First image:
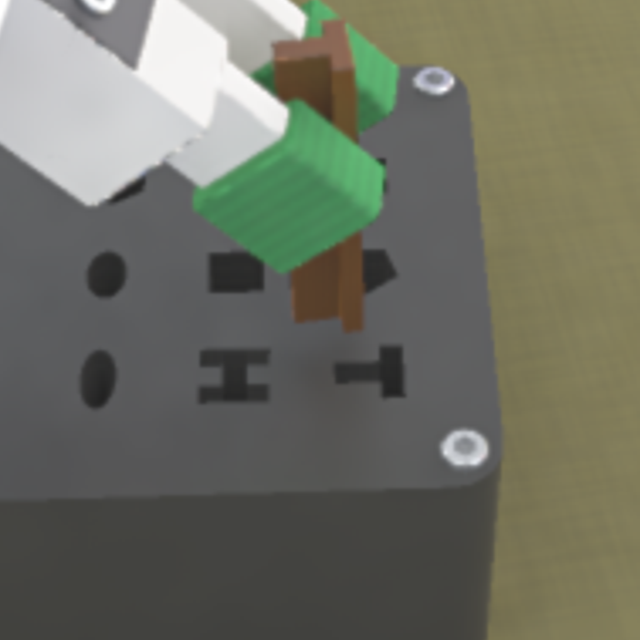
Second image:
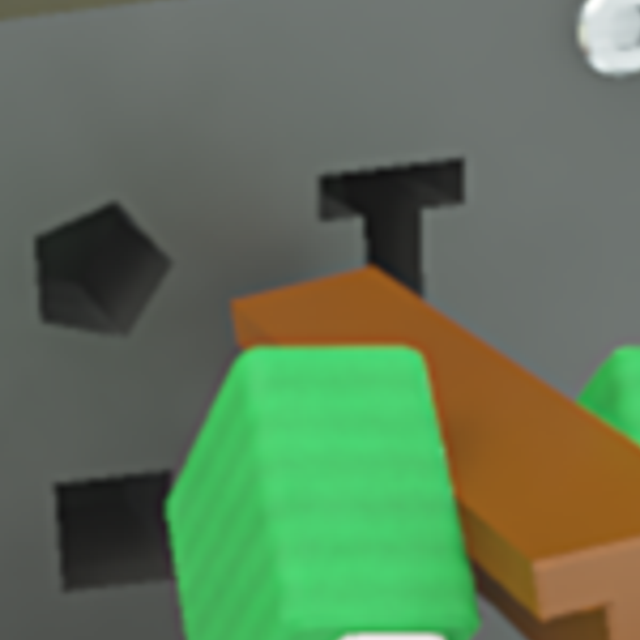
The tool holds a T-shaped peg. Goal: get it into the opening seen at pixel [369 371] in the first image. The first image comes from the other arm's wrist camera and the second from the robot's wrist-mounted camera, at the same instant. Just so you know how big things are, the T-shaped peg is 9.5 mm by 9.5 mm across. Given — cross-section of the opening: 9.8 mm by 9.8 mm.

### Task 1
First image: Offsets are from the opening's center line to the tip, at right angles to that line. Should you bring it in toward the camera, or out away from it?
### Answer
In toward the camera
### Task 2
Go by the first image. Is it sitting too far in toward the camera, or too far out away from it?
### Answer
Too far out away from it
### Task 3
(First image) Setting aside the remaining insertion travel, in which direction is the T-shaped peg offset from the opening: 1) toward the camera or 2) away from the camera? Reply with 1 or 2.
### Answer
2
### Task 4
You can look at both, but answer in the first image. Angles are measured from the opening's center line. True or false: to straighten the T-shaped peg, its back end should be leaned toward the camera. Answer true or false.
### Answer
false
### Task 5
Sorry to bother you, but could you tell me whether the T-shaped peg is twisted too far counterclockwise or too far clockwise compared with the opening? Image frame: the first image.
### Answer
Counterclockwise
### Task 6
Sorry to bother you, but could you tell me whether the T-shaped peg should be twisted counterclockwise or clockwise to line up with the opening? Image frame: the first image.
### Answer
Clockwise
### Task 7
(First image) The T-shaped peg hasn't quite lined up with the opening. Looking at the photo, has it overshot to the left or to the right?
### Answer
It has overshot to the left.
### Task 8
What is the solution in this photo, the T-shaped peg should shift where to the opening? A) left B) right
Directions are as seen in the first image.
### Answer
B
